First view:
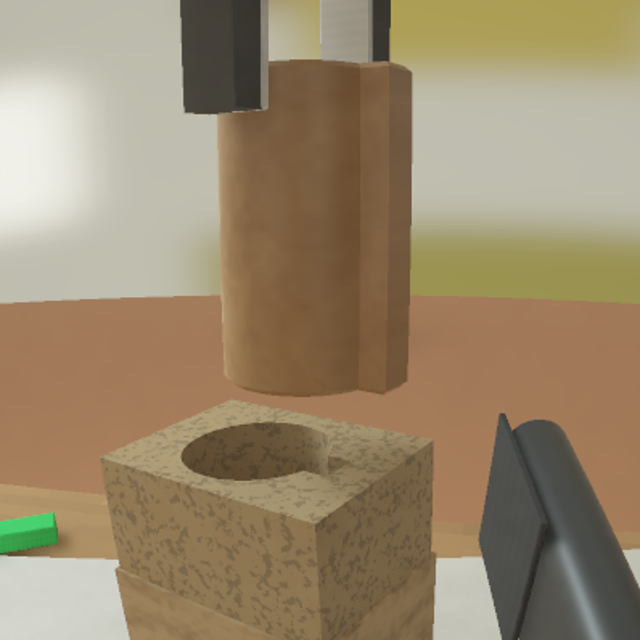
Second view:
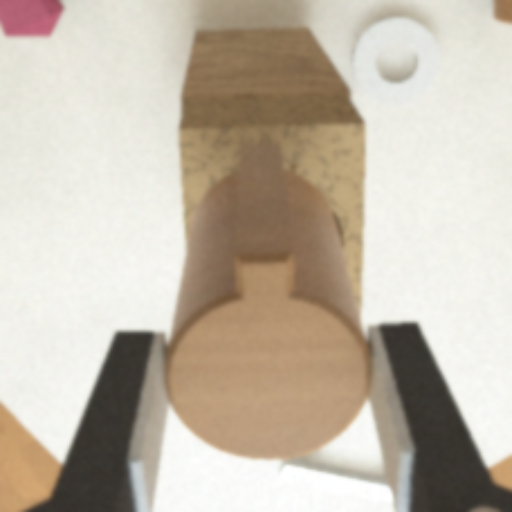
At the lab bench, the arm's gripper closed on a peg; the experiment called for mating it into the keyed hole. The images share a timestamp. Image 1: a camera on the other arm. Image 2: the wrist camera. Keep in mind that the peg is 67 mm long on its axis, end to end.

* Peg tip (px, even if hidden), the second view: (263, 234)

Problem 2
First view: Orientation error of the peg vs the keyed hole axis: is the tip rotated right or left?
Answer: Left

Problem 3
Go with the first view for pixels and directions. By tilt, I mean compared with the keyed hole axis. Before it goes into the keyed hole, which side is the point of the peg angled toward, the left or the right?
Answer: It's angled toward the left.

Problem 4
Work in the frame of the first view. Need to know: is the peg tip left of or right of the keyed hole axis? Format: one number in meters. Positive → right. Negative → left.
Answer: +0.0123

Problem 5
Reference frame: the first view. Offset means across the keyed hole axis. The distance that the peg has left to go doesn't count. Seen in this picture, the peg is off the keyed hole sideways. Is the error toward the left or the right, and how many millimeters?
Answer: Toward the right, 12.3 mm
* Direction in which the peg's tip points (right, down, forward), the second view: [-0.02, -0.29, 0.96]
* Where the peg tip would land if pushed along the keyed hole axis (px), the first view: (308, 451)
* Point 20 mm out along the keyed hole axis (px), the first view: (249, 367)
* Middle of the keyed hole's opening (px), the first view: (256, 448)
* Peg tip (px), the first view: (304, 374)
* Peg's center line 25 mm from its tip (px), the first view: (303, 263)

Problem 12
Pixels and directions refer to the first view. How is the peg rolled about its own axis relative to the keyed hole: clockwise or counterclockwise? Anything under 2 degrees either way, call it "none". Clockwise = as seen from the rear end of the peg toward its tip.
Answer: none
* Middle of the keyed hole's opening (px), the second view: (278, 246)

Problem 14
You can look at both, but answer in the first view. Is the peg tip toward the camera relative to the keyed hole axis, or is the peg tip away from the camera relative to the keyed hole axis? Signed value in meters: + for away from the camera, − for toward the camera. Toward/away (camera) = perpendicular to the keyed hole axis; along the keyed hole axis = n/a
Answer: -0.0039
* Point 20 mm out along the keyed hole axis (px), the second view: (283, 279)
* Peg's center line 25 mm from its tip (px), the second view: (264, 278)
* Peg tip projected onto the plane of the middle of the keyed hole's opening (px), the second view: (260, 206)

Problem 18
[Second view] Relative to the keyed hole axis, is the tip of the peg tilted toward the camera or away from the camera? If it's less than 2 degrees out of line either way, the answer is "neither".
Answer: neither

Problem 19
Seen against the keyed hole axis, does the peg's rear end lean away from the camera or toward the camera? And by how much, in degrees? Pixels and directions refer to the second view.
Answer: 1 degree toward
